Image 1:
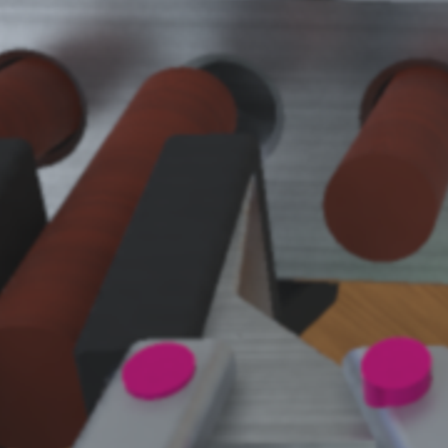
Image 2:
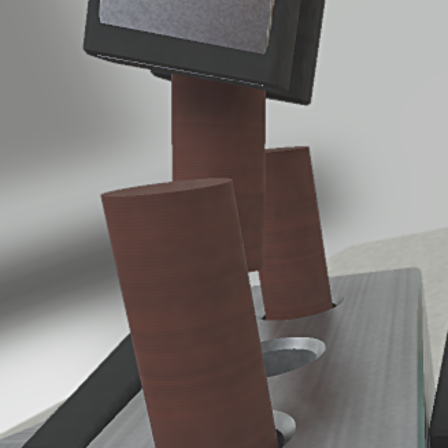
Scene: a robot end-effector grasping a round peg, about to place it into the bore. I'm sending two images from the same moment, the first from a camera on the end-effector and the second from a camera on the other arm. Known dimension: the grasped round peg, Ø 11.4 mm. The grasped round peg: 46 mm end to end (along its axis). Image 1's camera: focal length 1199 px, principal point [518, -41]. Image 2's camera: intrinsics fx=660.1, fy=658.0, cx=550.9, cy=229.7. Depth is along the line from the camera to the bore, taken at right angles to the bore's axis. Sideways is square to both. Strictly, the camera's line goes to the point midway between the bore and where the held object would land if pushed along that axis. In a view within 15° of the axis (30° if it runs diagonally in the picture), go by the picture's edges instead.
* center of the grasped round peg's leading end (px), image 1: [185, 113]
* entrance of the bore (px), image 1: [222, 114]
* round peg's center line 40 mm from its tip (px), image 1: [60, 338]
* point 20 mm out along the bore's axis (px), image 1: [163, 172]
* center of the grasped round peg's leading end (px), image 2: [219, 267]
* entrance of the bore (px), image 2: [269, 357]
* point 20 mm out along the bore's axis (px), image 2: [245, 220]
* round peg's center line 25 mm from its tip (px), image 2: [220, 84]
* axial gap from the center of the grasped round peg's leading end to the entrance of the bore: 0.0138 m
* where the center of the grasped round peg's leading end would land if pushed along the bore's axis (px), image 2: [236, 360]
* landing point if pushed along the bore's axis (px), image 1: [224, 79]
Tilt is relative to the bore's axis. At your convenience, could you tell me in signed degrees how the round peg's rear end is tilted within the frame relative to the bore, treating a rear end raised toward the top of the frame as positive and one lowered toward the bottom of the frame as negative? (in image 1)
-8°
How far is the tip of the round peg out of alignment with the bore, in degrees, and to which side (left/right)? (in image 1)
5 degrees, left
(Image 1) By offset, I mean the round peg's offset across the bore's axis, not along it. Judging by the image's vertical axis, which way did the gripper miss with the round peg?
Up
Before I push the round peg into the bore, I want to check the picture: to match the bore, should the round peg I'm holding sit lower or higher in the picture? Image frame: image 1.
lower
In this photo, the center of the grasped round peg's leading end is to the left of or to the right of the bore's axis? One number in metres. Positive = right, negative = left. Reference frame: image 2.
-0.0042
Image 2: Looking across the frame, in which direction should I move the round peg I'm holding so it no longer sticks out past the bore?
To the right.
